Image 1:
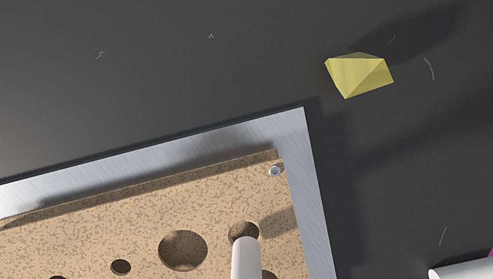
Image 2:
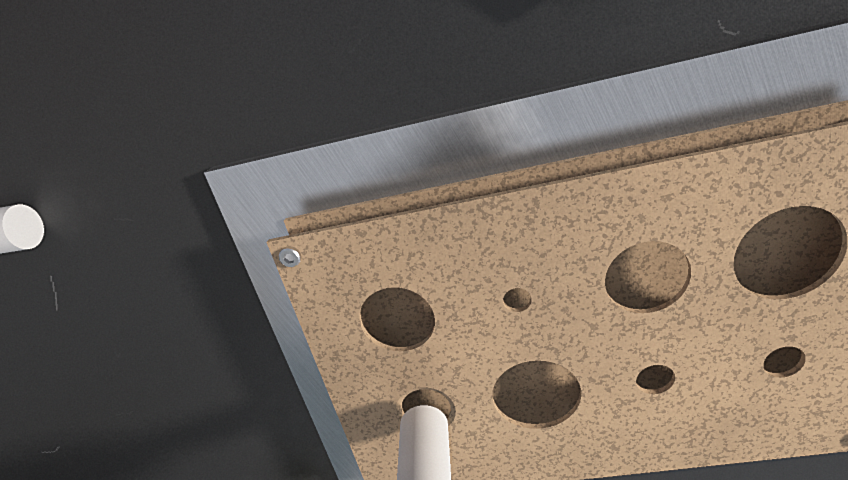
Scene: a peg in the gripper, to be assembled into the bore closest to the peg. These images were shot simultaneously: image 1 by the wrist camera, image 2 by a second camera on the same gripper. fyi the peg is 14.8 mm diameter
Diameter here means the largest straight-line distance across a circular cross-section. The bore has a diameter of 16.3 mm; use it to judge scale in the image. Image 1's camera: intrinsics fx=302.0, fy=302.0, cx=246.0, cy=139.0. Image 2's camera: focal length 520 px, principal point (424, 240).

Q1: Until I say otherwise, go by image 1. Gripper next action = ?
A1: Tilt the peg's rear end 5° right and 4° towards the camera, pivoting on its tip. Shift the peg 2.1 mm towards the camera. Then push it straight in.
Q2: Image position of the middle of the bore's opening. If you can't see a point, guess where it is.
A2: (245, 235)
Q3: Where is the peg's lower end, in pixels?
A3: (246, 247)
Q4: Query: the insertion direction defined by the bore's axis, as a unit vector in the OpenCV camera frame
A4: [-0.07, -0.28, 0.96]
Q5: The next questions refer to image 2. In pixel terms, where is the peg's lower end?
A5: (424, 424)
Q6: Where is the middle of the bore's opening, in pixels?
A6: (425, 410)
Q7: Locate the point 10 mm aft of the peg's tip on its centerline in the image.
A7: (424, 448)
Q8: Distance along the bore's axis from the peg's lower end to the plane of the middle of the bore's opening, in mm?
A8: 8.2 mm
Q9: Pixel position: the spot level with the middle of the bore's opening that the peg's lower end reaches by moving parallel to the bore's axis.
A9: (425, 405)
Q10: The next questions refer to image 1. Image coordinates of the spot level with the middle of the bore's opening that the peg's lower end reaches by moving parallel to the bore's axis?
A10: (245, 238)
